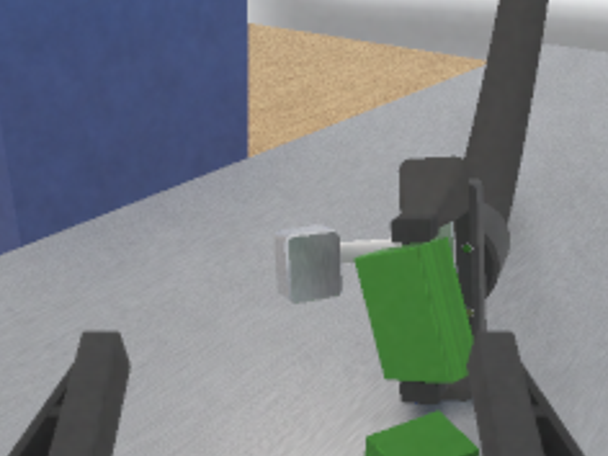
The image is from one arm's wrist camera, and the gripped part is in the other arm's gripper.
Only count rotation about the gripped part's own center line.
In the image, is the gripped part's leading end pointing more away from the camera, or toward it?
Toward
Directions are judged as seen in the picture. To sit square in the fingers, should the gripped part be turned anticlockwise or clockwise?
Clockwise
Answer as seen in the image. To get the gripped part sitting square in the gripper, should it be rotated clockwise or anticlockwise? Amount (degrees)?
Clockwise, 13 degrees
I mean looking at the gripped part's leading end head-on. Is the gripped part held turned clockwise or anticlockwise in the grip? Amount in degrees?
Anticlockwise, 13 degrees
